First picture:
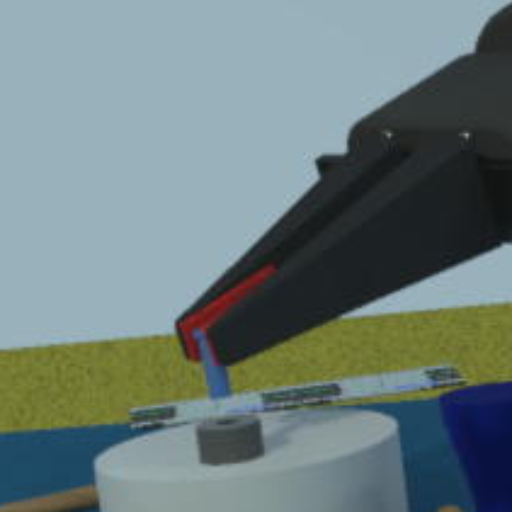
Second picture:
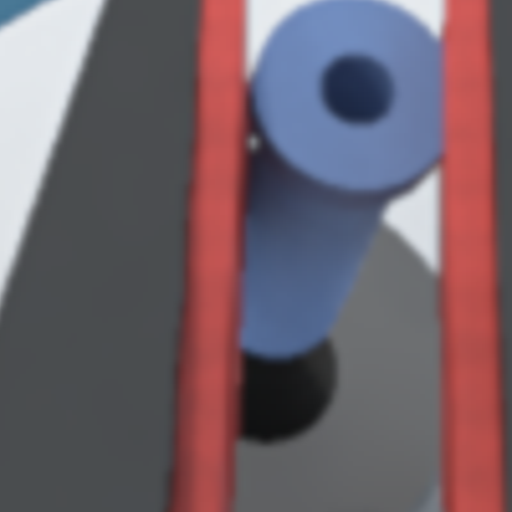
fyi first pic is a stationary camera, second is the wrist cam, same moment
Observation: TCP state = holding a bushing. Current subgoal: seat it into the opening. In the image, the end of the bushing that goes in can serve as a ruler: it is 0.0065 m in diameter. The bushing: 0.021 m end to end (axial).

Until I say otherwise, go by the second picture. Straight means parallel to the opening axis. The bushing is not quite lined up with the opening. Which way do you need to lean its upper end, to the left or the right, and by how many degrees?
To the left, 7°

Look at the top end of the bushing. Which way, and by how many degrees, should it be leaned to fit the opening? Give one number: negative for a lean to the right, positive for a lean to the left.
+7°

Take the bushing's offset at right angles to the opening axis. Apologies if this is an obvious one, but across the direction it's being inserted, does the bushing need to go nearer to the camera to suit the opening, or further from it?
nearer

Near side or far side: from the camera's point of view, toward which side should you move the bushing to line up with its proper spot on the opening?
Near side
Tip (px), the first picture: [221, 397]
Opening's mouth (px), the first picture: [227, 422]
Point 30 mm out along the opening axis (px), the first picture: [214, 321]
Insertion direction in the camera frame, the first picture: [0.14, 0.97, 0.20]
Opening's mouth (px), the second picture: [265, 371]
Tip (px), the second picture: [273, 286]
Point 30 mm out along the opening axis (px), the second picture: [294, 85]
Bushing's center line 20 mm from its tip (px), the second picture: [354, 97]
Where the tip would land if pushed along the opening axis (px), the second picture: [267, 352]
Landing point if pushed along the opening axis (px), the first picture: [225, 422]

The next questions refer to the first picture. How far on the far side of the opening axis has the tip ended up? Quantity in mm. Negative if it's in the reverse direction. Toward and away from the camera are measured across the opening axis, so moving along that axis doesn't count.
-0.6

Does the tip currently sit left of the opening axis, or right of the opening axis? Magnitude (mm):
Left, 0.8 mm

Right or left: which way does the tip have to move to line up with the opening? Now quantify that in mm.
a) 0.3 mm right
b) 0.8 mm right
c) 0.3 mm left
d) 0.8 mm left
b
